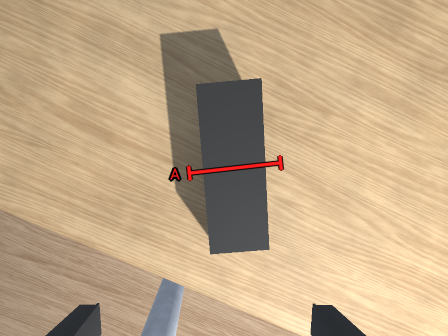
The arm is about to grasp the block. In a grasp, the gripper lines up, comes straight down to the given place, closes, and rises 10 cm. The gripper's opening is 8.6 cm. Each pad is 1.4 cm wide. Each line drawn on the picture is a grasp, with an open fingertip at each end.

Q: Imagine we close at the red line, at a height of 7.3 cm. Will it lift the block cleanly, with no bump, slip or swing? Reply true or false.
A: false
